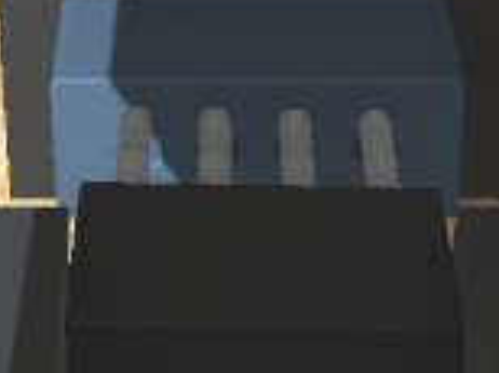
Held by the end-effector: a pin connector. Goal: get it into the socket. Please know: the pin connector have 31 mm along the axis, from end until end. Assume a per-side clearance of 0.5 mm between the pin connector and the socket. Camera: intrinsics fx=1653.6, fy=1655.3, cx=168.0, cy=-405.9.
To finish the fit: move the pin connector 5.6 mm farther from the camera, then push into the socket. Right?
Yes. It's already straight, so go ahead.
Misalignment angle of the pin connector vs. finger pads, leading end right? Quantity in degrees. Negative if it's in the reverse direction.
1
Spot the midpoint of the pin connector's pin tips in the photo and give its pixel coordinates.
(254, 121)
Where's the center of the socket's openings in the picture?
(257, 152)
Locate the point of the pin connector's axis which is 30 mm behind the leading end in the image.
(262, 359)
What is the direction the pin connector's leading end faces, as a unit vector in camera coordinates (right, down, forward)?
[0.03, -0.37, 0.93]
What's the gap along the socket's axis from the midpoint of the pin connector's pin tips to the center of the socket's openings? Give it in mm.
2.1 mm
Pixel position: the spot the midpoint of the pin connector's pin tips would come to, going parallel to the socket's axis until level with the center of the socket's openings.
(254, 107)
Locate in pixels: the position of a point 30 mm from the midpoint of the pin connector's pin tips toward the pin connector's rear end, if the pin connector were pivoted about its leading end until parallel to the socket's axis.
(262, 359)
